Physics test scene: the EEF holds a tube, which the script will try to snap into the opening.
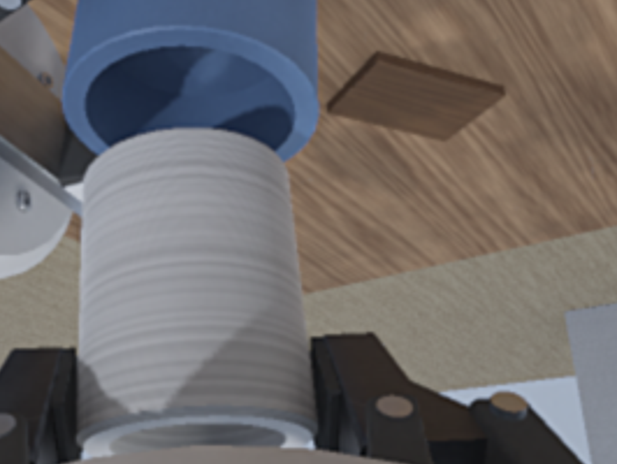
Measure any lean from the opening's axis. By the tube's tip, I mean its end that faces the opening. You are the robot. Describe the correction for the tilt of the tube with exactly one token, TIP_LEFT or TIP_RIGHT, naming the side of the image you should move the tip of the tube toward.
TIP_RIGHT

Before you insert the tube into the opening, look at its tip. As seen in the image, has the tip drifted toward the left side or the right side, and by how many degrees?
The left side, 6 degrees

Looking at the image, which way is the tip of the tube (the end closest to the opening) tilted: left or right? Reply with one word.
left

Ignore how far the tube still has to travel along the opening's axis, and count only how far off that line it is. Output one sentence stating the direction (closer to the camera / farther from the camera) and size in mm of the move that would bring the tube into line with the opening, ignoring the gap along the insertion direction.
Move it 8.4 mm closer to the camera.

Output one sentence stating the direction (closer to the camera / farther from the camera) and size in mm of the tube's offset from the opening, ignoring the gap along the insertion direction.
The tube is 8.4 mm farther from the camera.
